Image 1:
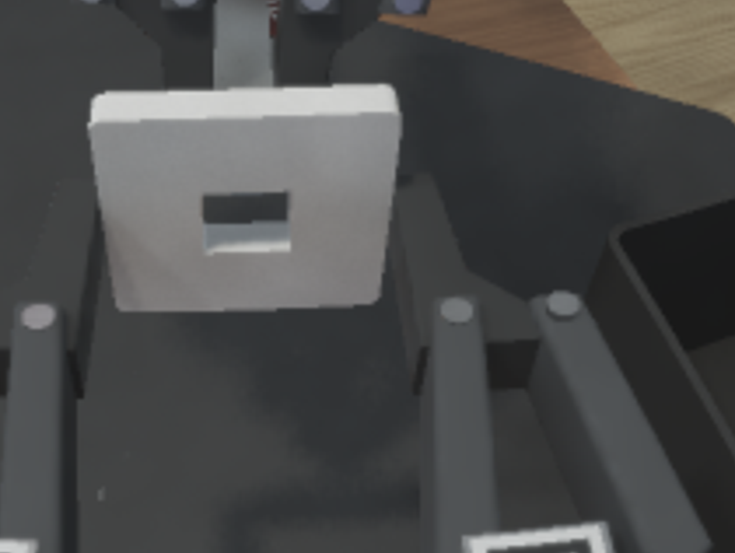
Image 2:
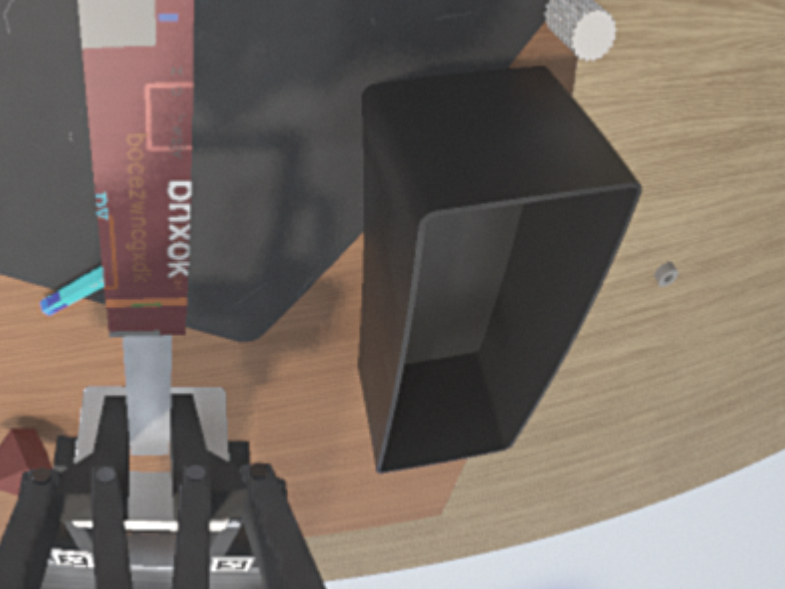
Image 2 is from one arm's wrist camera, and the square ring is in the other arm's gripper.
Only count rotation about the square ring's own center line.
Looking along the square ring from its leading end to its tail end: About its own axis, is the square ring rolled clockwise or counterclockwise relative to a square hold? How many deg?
0 deg
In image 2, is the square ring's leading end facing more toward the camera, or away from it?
toward
